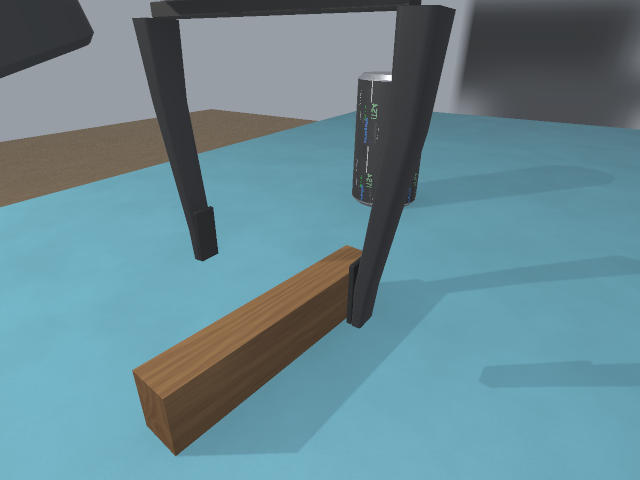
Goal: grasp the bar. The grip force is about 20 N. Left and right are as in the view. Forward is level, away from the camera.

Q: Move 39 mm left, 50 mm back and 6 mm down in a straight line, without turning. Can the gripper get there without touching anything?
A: Yes.
